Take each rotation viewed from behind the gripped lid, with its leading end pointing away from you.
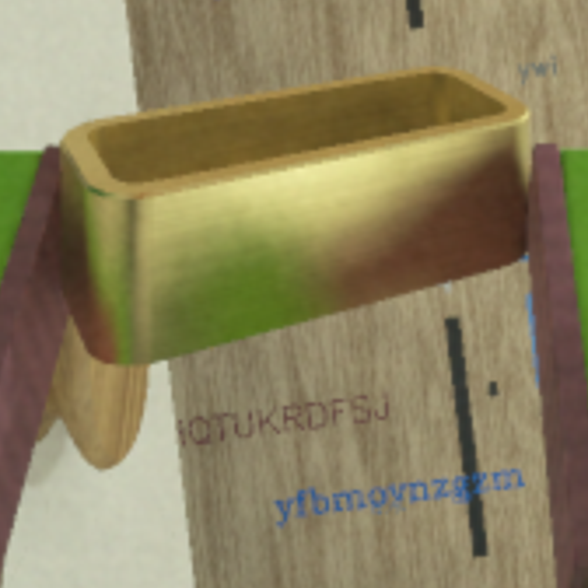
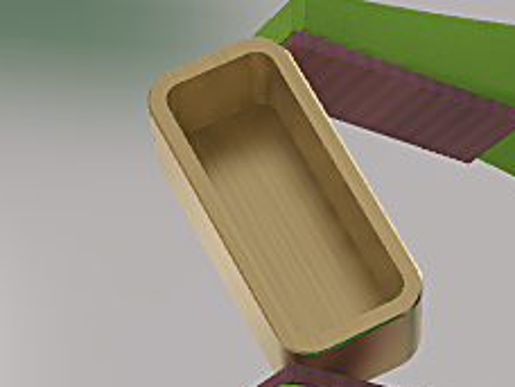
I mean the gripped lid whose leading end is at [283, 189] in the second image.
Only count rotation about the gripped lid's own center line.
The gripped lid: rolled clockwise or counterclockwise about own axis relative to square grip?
clockwise
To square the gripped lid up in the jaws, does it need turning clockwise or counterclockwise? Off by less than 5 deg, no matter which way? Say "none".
counterclockwise
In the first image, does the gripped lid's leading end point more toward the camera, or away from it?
toward
